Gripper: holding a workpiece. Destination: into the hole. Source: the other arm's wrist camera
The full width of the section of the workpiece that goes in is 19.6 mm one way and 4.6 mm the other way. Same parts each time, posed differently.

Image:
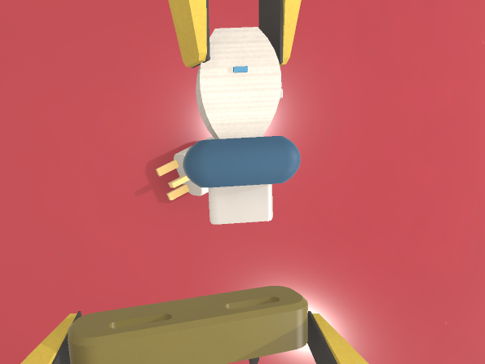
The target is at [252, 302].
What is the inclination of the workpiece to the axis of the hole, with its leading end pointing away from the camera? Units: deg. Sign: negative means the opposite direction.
-2.1
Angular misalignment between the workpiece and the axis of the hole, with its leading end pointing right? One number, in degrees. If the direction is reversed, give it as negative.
0.9
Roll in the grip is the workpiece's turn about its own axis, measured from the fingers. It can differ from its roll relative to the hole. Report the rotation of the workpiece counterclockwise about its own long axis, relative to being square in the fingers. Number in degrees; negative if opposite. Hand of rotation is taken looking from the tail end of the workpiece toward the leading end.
-18.7
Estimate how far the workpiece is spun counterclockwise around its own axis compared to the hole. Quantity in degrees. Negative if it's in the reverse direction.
-12.1
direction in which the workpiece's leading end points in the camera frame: [0.06, 0.99, 0.15]

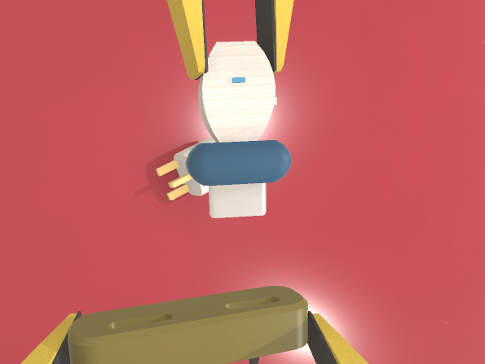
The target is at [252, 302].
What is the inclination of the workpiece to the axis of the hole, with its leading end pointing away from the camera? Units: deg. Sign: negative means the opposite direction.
0.0
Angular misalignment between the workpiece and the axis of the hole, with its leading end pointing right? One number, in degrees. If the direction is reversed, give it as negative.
0.0
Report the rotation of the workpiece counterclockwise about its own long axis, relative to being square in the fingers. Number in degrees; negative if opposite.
-12.0
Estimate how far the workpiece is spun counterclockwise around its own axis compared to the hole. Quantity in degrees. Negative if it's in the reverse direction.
-12.0
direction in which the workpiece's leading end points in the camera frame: [0.05, 0.98, 0.19]

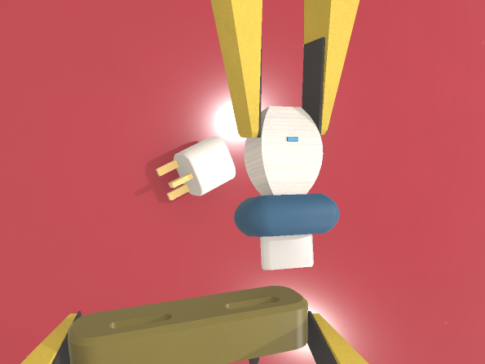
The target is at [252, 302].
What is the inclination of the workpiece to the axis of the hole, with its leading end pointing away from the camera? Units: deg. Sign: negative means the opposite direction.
-11.0
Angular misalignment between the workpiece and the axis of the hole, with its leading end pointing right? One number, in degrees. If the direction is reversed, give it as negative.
2.2
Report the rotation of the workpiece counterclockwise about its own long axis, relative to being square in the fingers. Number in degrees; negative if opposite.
0.3
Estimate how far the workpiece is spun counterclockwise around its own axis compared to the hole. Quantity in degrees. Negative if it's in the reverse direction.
0.0
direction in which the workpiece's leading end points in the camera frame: [0.05, 1.00, -0.01]

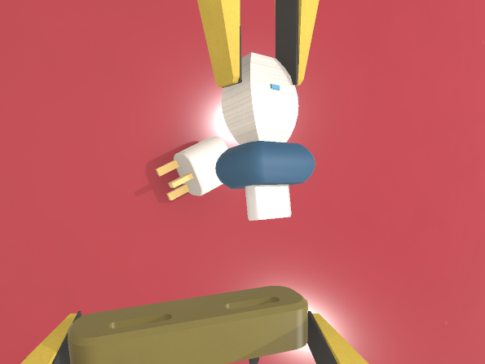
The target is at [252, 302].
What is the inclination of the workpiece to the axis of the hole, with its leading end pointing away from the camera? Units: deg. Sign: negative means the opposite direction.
-10.1
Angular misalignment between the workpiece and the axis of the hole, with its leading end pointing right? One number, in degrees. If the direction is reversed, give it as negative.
4.3
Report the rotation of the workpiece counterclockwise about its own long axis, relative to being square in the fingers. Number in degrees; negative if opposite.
11.2
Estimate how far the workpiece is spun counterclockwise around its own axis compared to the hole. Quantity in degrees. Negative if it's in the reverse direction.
20.5
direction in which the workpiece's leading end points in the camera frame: [0.09, 1.00, 0.00]

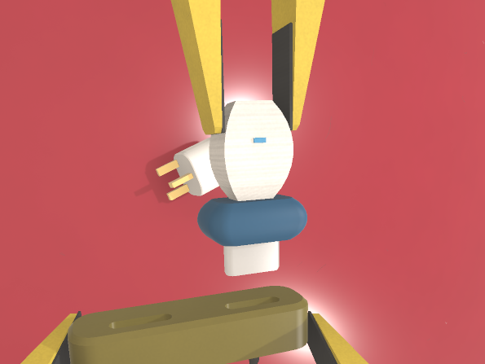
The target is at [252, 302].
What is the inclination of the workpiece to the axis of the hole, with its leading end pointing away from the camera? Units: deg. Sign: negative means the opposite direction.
0.0
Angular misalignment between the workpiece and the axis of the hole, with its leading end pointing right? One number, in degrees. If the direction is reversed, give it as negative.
0.0
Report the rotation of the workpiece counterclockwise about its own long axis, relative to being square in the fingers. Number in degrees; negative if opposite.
0.0
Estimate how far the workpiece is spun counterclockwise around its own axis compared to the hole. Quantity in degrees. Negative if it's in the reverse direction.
0.0
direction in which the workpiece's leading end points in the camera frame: [0.05, 0.98, 0.19]
